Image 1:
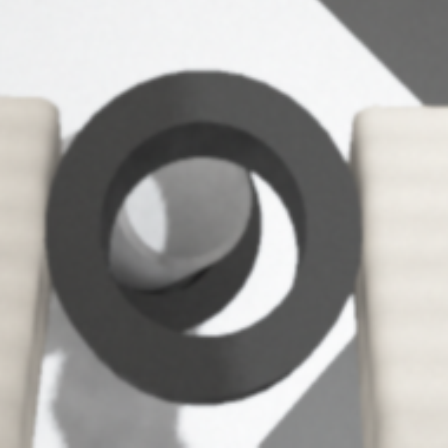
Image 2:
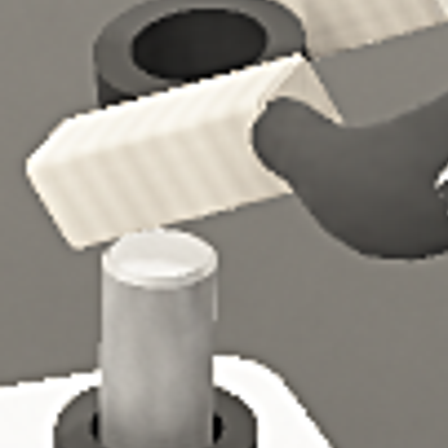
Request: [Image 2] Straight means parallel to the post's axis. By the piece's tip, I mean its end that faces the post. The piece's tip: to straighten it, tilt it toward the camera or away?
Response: Toward, by 5.6°.
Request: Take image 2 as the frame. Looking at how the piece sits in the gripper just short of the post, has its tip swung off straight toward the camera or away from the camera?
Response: Its tip has swung 5.6° away from the camera.
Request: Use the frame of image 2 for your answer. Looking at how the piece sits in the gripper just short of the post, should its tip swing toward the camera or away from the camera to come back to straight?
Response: Its tip should swing 5.6° toward the camera.
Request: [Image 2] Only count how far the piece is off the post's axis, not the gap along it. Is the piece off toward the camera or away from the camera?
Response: toward the camera
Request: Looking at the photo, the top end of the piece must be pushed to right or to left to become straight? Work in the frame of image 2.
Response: right
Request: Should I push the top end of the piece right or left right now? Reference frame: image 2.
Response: Right
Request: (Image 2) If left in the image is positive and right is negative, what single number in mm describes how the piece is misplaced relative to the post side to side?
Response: -4.1 mm
